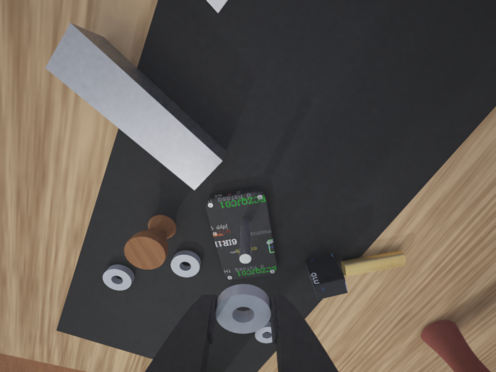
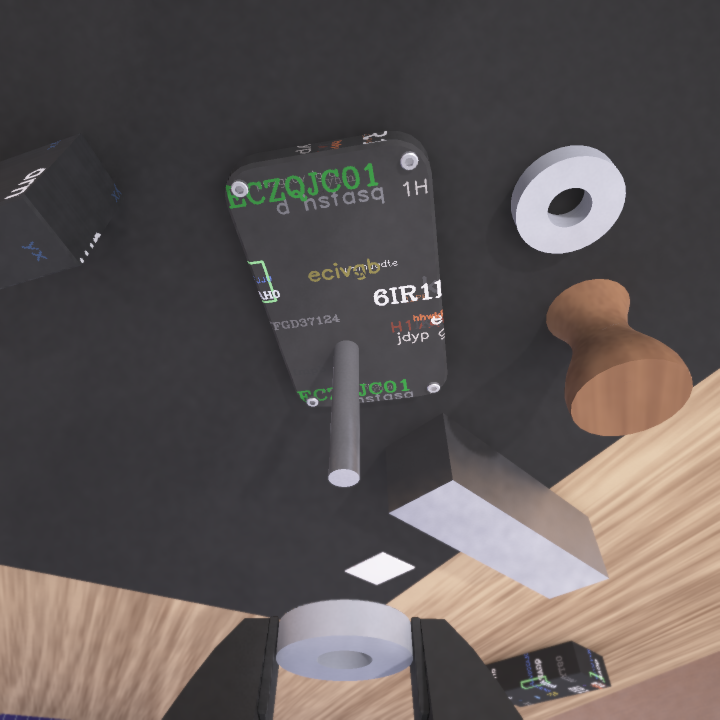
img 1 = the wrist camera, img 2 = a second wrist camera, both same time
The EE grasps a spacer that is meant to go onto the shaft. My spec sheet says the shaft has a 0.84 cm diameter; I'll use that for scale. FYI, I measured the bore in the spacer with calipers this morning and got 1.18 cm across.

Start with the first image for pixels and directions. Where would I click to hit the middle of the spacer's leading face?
x=243, y=303

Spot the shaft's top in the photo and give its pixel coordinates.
x=245, y=258

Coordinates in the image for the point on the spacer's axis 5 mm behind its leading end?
x=243, y=311

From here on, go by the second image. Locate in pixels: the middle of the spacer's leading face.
x=345, y=625

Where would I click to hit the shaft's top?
x=343, y=478

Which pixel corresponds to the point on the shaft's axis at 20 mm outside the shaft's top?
x=342, y=548

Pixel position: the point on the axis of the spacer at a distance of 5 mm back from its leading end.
x=344, y=649

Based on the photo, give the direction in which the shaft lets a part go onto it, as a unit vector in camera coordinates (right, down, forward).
[0.00, -0.69, 0.72]

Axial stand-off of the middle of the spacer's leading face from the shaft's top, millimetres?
37.7 mm

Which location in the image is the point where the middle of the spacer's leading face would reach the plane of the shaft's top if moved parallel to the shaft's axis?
x=347, y=479

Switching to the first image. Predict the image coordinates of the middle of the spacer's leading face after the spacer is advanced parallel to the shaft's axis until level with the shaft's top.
x=244, y=258

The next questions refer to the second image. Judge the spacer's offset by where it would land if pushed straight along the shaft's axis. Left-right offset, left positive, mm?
-0.9 mm

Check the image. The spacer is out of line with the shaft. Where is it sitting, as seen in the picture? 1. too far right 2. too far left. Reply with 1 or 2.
1

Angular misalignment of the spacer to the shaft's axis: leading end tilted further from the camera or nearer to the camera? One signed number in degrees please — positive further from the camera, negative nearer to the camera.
0
